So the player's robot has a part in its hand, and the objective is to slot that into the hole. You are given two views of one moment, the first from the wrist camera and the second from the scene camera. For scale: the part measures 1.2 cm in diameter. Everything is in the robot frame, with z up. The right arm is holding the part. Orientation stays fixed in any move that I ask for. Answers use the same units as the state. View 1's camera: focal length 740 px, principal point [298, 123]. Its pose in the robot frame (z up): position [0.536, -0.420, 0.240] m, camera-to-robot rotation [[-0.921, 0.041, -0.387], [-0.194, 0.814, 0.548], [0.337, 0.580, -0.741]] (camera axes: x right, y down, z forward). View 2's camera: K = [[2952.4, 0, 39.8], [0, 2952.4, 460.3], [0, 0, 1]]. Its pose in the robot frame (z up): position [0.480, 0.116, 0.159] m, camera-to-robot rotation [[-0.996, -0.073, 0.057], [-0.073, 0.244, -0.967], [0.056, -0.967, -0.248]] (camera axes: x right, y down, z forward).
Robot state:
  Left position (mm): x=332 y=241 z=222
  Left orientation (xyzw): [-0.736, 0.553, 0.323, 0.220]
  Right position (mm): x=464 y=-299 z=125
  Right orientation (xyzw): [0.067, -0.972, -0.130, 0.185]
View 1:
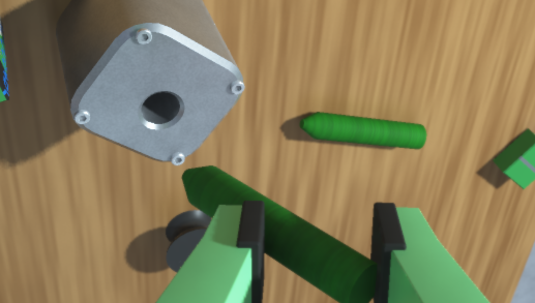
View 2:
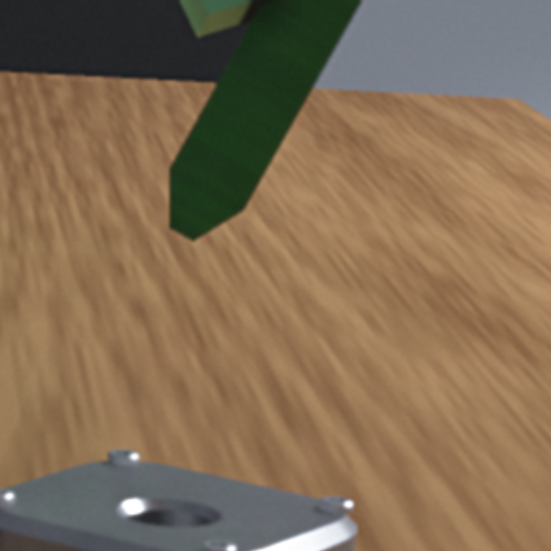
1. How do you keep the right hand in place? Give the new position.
x=464 y=-299 z=125
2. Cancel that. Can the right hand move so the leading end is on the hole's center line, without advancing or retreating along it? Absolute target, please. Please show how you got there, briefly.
Now at x=464 y=-299 z=125
Move by x=-1 y=5 z=0
x: 464 - 1 = 463
y: -299 + 5 = -294
z: 125 + 0 = 125
Answer: x=463 y=-294 z=125
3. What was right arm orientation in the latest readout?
[0.067, -0.972, -0.130, 0.185]
